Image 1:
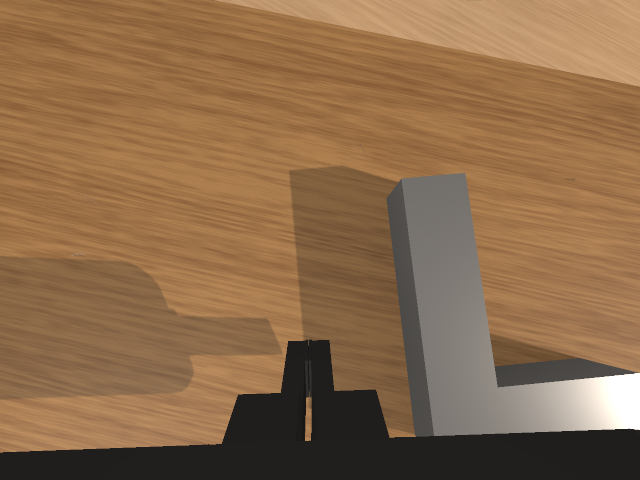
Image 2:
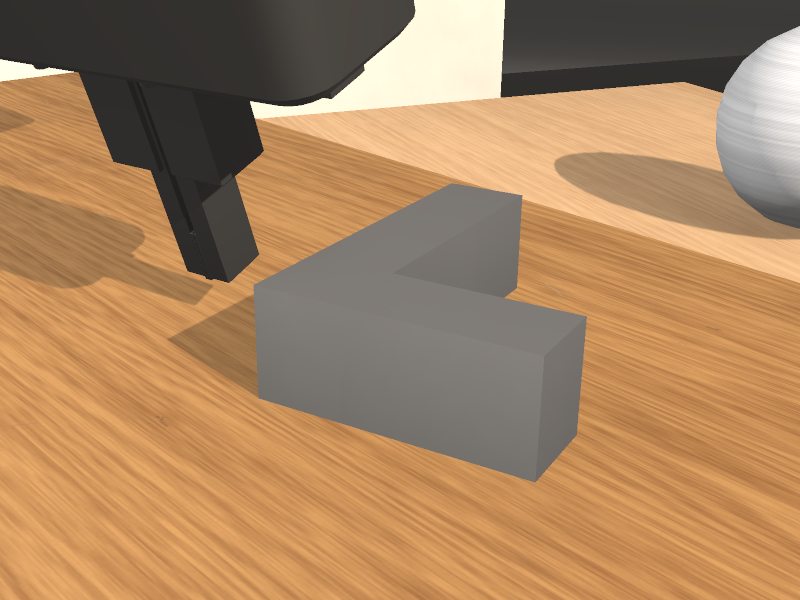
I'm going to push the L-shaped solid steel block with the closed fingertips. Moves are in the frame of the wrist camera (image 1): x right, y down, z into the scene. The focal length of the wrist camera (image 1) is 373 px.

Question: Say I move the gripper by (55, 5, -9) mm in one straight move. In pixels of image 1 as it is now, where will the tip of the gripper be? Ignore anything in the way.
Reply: (471, 380)

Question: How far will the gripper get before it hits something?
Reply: About 31 mm

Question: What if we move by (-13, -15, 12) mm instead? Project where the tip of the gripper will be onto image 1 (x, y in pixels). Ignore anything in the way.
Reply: (275, 307)

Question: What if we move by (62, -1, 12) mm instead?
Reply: (469, 343)

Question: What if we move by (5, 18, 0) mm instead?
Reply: (324, 405)
